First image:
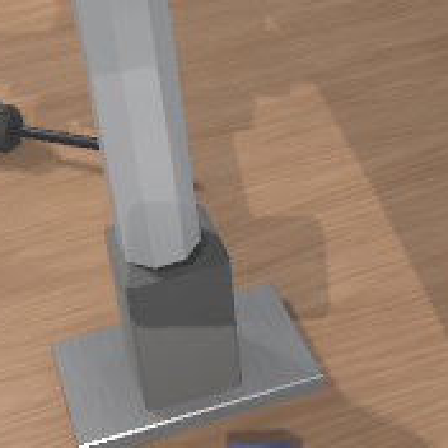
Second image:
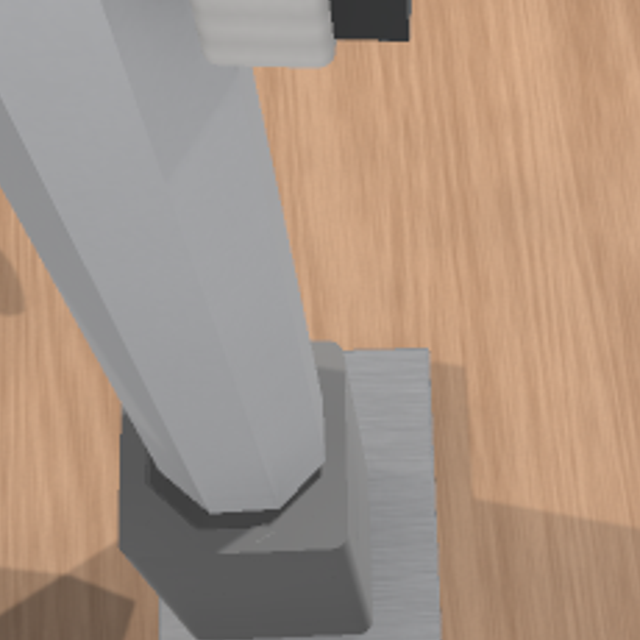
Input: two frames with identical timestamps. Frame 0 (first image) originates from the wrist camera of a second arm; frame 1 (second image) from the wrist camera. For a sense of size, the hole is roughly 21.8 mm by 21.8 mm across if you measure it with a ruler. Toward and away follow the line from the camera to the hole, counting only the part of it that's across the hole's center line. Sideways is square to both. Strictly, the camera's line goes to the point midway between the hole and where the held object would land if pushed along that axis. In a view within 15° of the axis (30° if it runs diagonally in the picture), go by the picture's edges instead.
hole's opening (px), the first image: (165, 243)
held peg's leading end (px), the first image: (159, 241)
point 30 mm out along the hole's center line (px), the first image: (152, 153)
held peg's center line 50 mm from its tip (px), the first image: (132, 84)
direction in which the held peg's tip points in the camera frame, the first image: [0.09, 0.83, 0.55]
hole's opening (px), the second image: (233, 446)
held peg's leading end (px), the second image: (241, 434)
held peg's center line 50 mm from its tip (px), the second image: (165, 228)
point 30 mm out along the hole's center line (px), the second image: (187, 344)
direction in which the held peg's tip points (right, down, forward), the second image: [-0.06, 0.29, 0.96]
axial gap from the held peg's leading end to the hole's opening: 0.4 mm
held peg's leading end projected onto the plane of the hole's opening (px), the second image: (242, 435)
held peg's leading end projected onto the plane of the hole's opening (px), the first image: (159, 242)
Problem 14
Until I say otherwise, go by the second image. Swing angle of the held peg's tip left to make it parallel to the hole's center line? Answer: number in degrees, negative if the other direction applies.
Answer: -1.1
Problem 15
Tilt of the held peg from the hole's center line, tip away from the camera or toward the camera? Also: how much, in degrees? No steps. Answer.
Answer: toward, 0.5°
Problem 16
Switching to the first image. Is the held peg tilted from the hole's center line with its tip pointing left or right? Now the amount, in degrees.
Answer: right, 1.0°
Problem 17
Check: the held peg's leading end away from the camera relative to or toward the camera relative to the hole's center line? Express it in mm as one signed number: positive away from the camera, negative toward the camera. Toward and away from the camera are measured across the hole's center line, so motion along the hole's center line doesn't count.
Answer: 0.9
